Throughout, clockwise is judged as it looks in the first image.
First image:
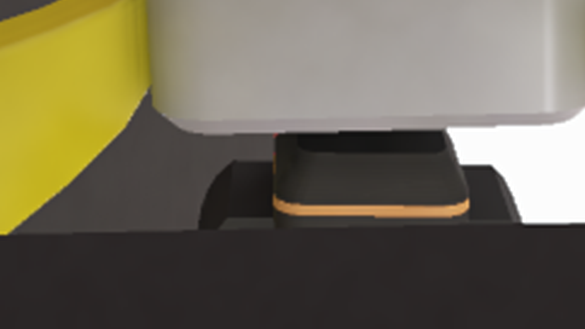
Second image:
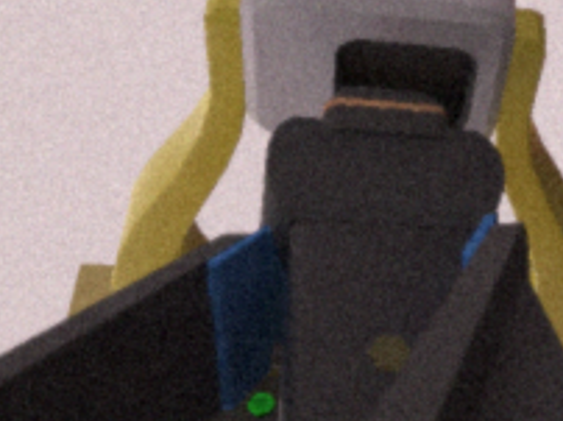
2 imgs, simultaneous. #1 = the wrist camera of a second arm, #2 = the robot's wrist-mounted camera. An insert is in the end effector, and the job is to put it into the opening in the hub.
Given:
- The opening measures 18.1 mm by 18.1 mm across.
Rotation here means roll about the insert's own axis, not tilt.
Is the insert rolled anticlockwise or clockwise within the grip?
anticlockwise

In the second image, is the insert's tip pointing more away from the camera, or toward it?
away
